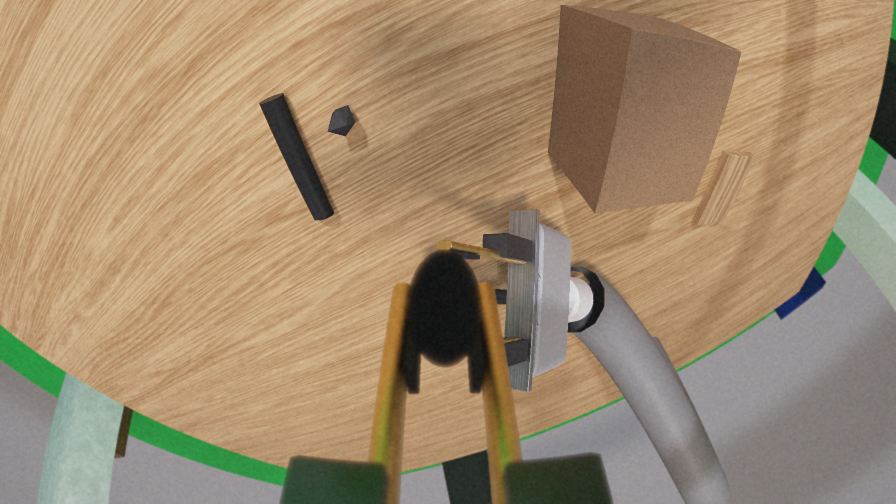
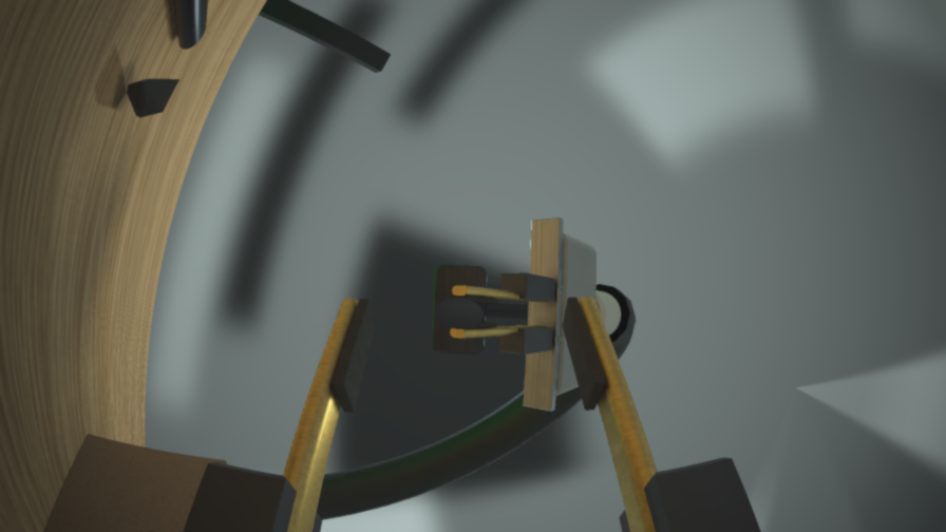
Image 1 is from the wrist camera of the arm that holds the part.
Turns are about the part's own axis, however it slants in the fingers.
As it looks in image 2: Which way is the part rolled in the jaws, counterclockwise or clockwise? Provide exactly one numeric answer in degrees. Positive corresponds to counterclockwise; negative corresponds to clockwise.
0
